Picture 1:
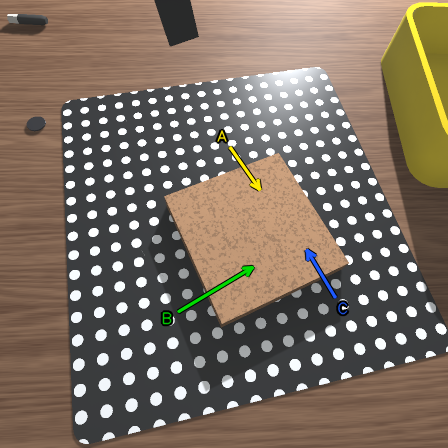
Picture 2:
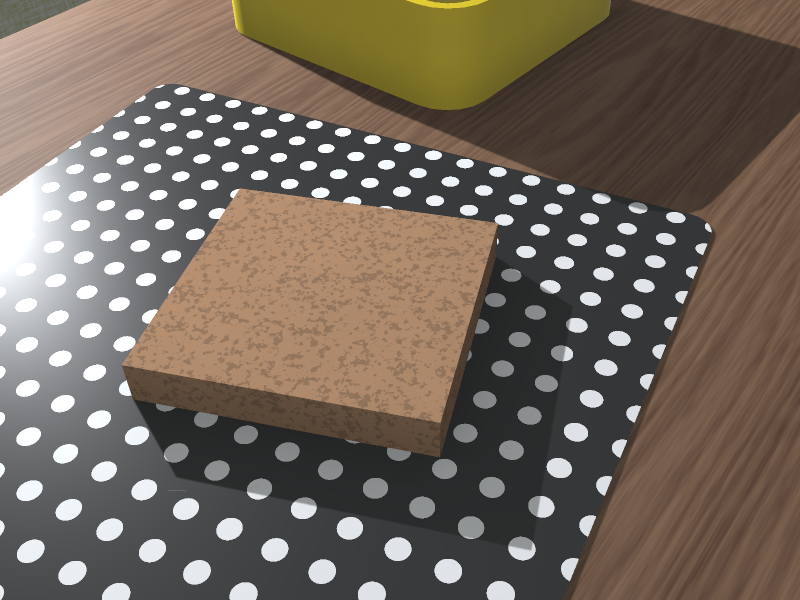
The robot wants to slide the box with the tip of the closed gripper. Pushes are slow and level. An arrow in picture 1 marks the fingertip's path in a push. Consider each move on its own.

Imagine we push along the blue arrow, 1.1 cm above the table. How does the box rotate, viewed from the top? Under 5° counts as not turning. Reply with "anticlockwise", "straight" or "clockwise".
anticlockwise

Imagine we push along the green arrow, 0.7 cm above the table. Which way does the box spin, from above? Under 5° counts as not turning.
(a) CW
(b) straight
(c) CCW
c
